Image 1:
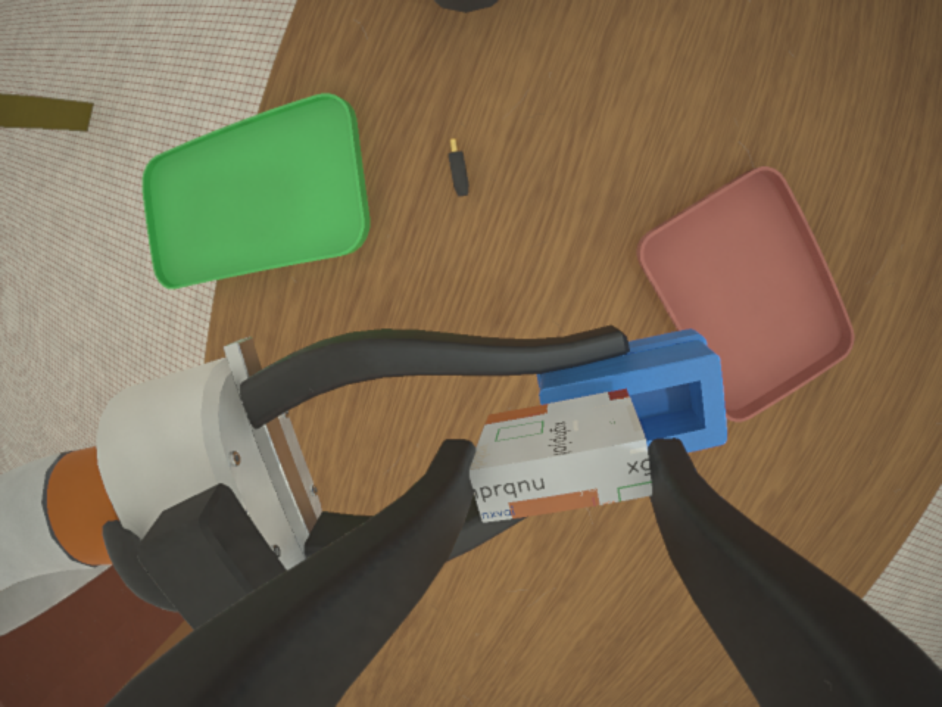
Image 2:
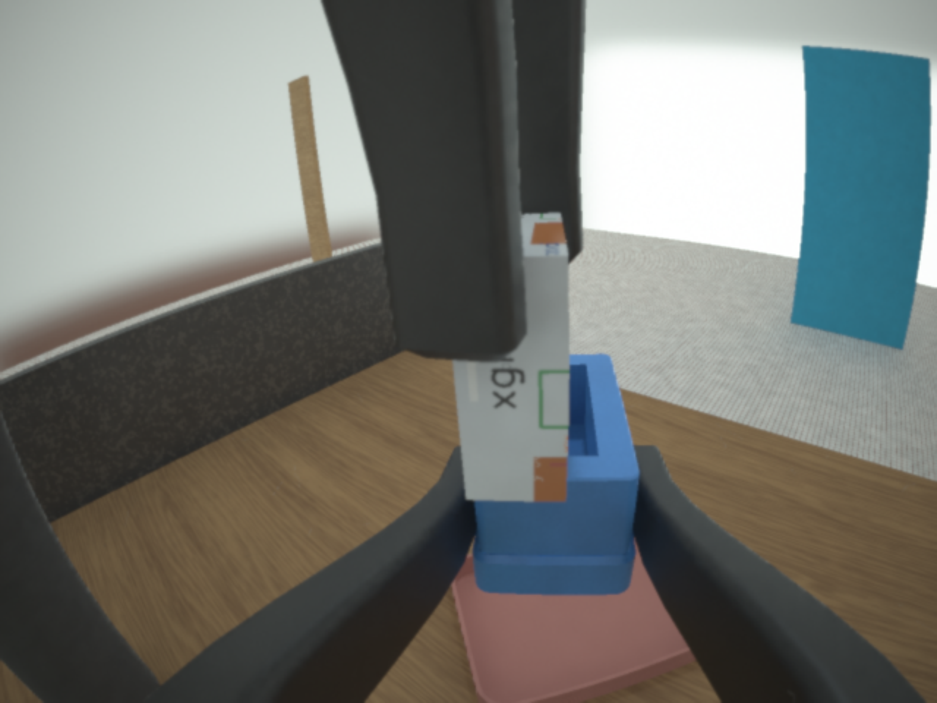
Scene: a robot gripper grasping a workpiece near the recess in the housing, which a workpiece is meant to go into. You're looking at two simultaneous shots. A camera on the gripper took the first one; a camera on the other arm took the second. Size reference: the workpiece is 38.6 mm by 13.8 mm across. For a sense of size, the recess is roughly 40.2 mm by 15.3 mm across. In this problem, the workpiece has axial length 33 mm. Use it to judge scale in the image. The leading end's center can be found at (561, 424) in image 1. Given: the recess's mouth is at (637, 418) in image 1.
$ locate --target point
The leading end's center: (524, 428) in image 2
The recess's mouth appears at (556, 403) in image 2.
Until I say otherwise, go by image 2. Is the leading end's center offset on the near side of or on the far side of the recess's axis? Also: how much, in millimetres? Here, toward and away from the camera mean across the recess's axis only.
21.4 mm to the near side
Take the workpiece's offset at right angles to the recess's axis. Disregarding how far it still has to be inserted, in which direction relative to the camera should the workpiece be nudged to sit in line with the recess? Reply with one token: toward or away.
away
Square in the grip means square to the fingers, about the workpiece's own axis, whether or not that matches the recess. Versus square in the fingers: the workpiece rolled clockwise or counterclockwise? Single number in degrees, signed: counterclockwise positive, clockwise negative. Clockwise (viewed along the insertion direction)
11
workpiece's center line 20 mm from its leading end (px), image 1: (561, 457)
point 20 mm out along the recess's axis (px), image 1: (648, 448)
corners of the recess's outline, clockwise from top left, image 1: (565, 407), (700, 380), (705, 428), (574, 455)
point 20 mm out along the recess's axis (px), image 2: (554, 313)
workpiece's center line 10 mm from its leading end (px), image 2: (522, 375)
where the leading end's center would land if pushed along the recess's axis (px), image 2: (525, 461)
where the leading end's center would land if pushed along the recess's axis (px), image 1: (561, 416)
